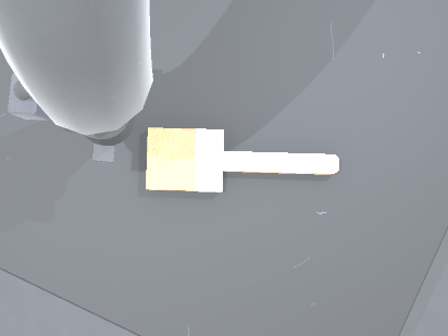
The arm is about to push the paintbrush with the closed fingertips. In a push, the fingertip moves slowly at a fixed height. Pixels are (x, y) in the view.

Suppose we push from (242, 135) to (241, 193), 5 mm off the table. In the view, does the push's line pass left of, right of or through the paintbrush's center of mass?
Right of it

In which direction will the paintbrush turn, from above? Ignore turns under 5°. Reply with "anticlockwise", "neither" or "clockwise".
clockwise
